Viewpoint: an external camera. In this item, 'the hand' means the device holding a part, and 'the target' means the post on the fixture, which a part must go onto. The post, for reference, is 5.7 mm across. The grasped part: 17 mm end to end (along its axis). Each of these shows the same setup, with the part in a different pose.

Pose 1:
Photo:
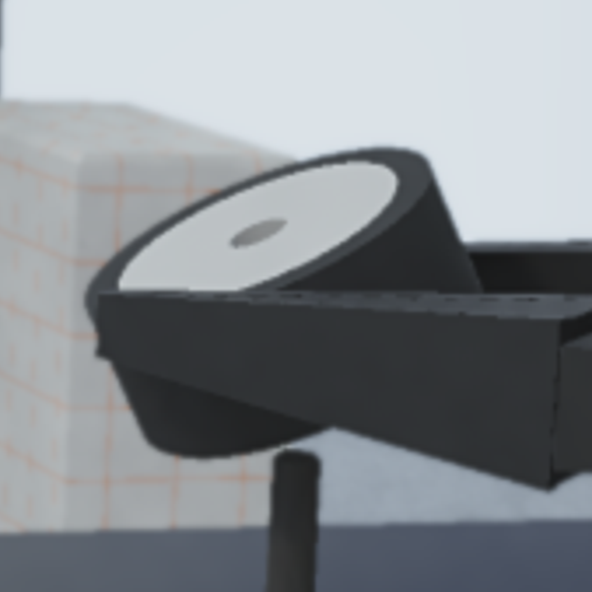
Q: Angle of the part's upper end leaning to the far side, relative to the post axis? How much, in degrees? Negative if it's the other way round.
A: -13
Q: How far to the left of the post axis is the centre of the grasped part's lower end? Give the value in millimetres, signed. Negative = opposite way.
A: -1.6
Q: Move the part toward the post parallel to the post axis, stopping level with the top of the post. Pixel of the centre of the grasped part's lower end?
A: [311, 453]

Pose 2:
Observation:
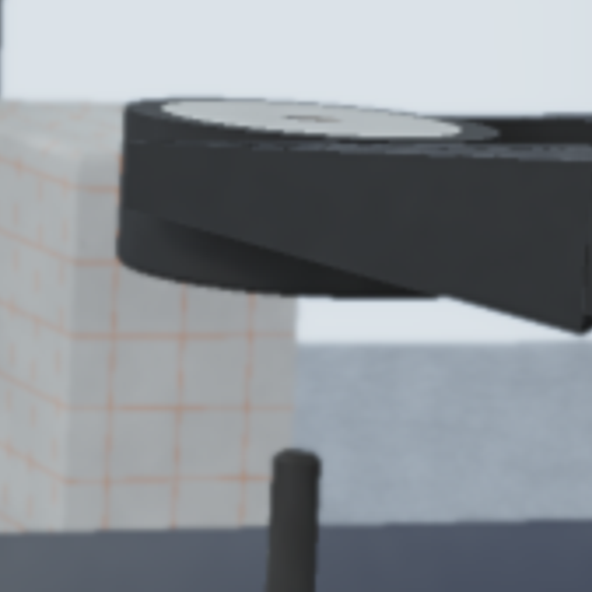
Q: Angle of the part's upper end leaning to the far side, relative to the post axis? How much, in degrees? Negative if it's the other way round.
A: 0
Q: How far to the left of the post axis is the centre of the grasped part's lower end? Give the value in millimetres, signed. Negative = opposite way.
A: 0.5
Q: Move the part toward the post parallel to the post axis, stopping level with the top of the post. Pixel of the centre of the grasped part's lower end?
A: [292, 454]

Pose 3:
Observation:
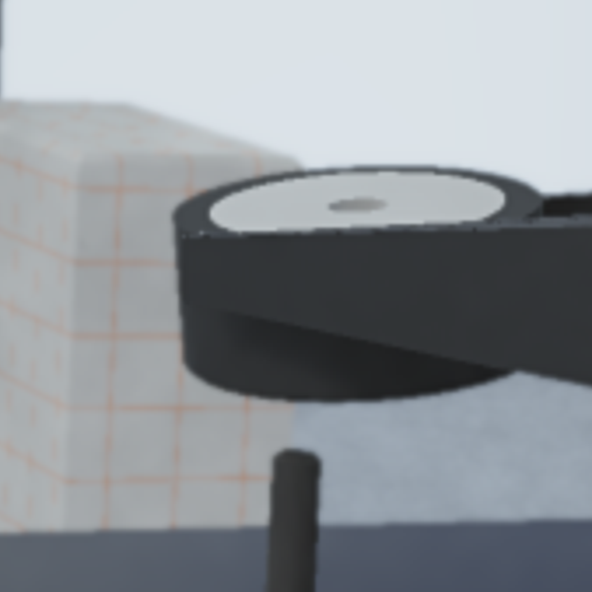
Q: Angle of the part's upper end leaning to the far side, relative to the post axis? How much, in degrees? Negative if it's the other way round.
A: -6
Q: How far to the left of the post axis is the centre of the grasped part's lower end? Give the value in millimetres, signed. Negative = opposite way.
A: -7.2
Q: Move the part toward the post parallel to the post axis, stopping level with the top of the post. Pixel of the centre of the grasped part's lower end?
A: [361, 449]

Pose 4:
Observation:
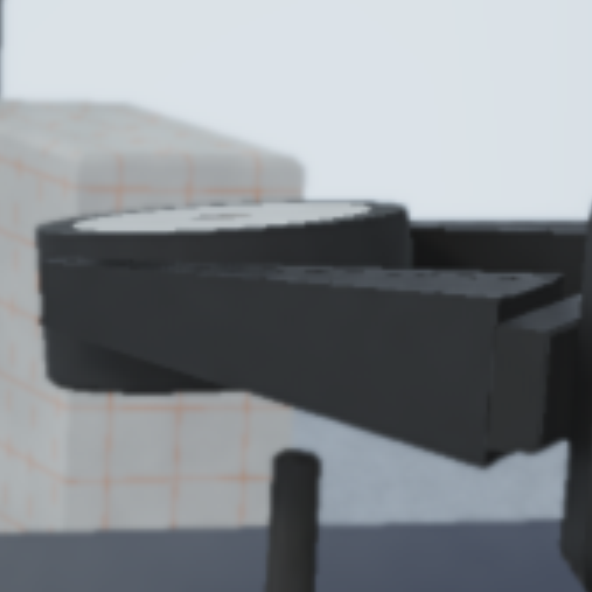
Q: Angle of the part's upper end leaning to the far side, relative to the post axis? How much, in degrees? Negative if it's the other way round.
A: 3
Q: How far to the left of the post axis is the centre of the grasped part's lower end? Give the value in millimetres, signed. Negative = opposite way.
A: 7.7
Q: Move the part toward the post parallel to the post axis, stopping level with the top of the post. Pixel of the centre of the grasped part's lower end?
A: [229, 449]

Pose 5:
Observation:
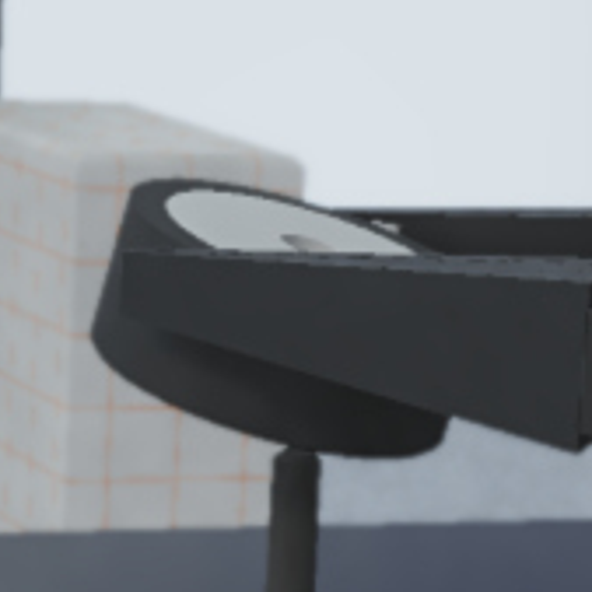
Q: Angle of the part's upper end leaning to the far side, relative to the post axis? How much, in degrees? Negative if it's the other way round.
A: -7
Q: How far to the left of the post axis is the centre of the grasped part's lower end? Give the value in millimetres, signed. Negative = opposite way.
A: 3.8
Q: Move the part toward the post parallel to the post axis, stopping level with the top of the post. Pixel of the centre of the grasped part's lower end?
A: [263, 450]

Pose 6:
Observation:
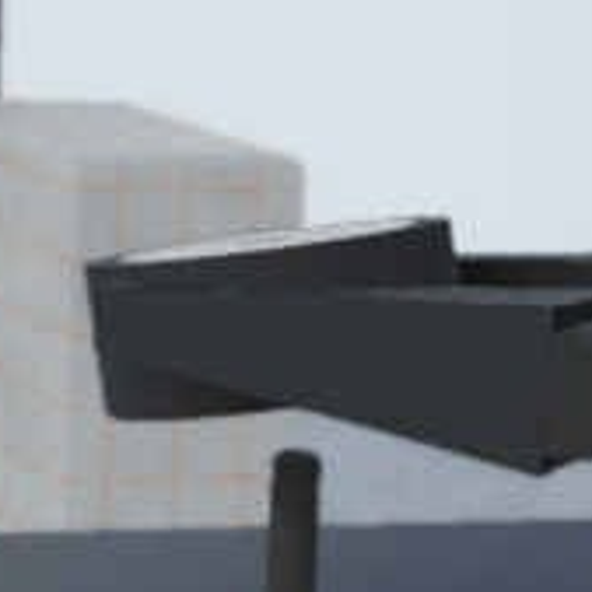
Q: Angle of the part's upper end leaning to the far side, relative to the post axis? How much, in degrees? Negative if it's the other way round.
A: 4
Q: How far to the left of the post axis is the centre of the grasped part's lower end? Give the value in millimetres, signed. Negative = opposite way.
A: 1.3
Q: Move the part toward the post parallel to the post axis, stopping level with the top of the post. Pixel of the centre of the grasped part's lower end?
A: [285, 450]
